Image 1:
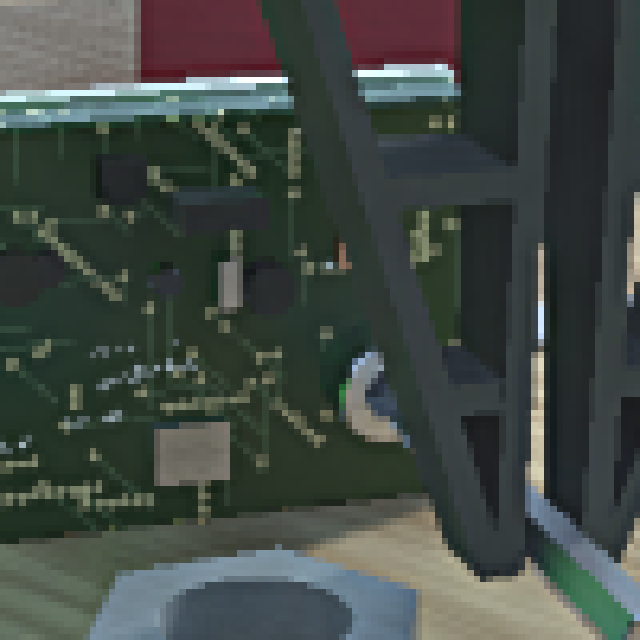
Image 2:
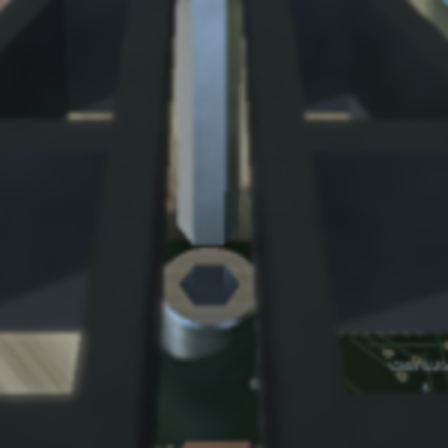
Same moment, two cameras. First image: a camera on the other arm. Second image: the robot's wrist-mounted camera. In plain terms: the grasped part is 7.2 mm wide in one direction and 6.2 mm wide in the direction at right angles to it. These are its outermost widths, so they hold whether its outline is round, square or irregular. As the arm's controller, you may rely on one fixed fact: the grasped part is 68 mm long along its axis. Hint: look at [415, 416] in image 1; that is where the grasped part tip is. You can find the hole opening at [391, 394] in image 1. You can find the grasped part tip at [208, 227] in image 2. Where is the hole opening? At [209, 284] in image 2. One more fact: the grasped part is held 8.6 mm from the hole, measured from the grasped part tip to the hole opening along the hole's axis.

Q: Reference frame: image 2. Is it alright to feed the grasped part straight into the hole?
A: Yes. It's lined up and straight, so push it straight in.

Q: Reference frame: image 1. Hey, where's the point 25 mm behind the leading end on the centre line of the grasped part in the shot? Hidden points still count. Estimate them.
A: [490, 489]

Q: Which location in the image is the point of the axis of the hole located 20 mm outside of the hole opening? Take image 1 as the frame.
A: [447, 448]

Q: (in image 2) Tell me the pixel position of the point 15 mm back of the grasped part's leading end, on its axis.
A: [208, 121]

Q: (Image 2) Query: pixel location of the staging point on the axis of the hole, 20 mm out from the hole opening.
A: [209, 147]

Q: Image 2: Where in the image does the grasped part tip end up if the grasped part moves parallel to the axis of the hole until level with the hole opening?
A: [208, 284]

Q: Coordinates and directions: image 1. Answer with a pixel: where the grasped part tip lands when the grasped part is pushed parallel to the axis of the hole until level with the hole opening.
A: [391, 394]
